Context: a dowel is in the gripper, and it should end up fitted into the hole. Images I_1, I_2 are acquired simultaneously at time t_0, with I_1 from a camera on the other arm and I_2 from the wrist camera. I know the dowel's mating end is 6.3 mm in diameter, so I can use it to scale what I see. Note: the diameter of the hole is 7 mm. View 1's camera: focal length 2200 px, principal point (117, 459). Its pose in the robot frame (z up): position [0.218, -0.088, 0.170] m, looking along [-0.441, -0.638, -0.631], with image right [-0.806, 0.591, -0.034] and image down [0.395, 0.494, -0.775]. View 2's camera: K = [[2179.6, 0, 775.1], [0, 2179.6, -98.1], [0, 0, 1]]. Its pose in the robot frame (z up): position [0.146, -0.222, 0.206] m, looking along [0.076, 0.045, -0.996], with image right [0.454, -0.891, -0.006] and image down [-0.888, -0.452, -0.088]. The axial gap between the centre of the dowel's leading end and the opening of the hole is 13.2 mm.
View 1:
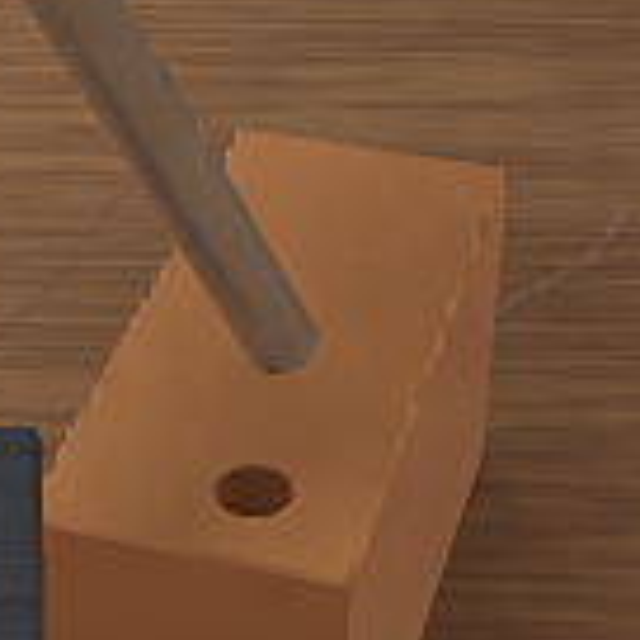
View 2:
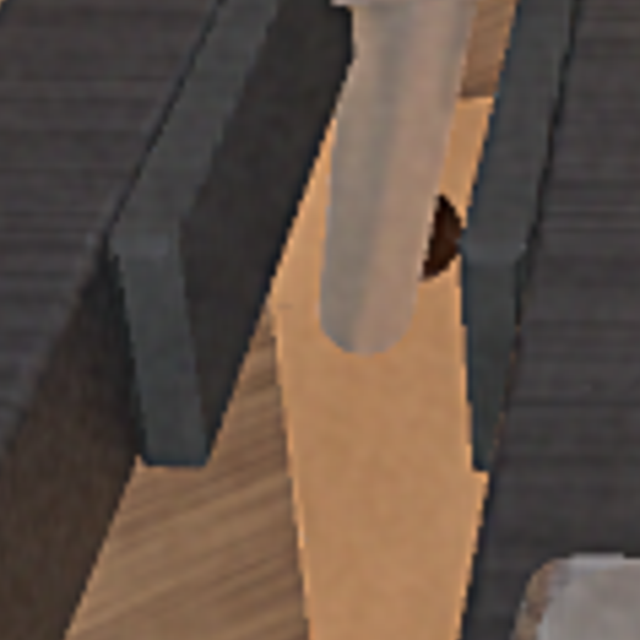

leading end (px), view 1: (284, 345)
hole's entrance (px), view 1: (253, 491)
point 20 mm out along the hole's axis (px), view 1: (254, 302)
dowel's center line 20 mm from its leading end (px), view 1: (196, 201)
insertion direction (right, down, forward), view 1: [0.03, 0.77, 0.63]
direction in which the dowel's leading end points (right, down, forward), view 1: [0.40, 0.52, 0.76]
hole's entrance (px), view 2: (414, 233)
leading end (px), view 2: (365, 310)
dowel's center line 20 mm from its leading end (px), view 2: (381, 202)
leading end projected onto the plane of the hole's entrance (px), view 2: (400, 292)
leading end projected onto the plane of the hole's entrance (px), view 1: (282, 465)
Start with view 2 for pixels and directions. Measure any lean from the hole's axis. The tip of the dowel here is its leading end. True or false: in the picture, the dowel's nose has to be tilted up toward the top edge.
True
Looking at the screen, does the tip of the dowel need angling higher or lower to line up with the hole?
Higher
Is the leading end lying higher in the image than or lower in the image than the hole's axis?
lower
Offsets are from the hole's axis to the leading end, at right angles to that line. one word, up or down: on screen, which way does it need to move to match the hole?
up
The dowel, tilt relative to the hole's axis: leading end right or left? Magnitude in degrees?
12° left
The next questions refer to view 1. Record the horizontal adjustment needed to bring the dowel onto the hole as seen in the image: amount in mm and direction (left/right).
2.5 mm left
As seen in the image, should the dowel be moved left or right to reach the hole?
Left
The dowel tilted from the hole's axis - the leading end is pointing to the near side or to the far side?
far side
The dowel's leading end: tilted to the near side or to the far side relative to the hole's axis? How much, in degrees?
18° to the far side
